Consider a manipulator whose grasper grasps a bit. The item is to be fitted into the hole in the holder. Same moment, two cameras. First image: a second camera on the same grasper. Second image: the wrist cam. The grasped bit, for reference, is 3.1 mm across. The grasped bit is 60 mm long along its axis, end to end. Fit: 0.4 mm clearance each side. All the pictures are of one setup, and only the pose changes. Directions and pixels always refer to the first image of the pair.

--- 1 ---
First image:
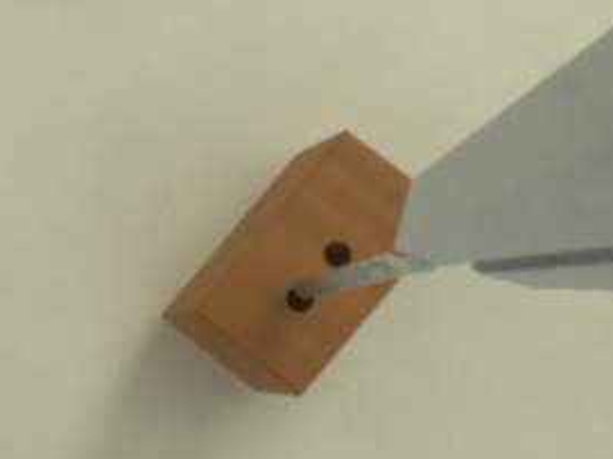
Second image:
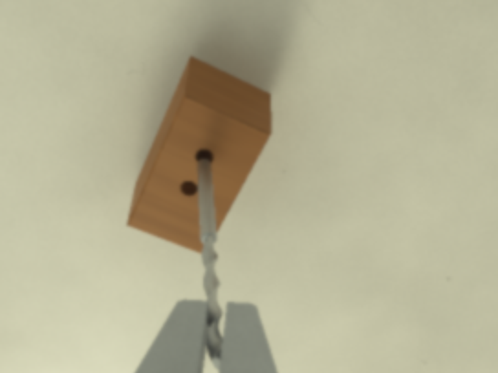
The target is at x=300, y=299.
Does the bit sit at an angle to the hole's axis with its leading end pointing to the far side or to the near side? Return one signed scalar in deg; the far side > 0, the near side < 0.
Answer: 4.7

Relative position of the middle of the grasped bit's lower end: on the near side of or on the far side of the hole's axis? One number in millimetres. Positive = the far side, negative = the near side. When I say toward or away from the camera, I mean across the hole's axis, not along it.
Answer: 0.8

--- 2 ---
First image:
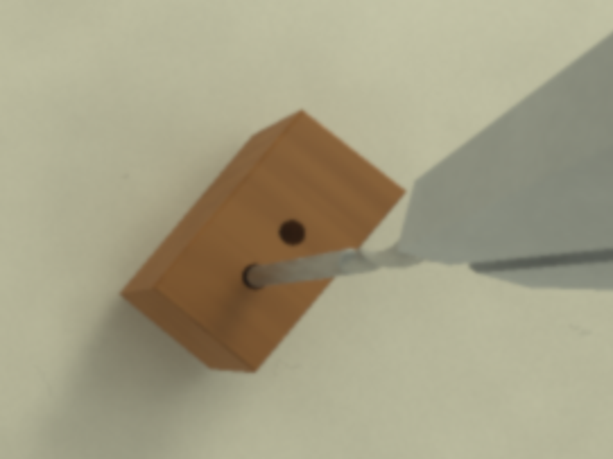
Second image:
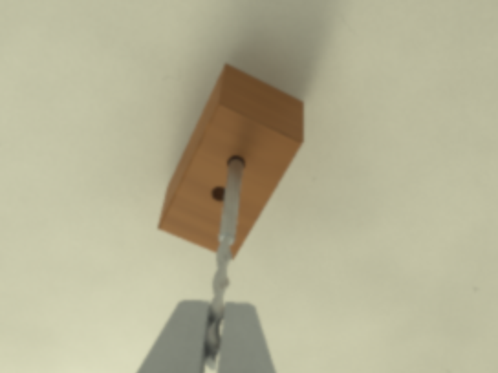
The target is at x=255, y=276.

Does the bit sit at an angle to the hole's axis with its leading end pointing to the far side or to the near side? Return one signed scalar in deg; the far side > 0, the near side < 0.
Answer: 0.0

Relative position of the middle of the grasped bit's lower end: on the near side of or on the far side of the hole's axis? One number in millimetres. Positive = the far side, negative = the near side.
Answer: 0.0

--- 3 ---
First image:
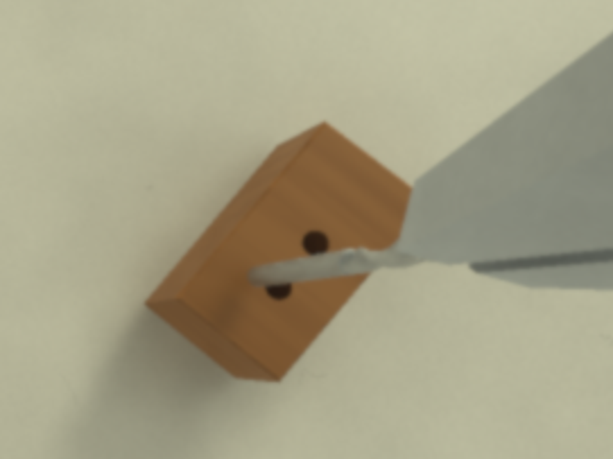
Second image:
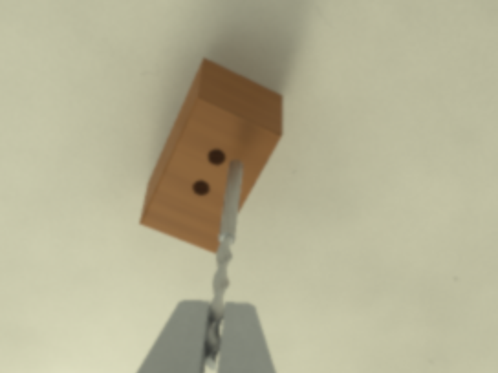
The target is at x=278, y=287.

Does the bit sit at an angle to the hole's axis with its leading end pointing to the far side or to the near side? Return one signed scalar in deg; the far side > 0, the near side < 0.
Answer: -1.7

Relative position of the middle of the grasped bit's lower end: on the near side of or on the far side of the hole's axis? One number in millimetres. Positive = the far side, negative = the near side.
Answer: -3.8
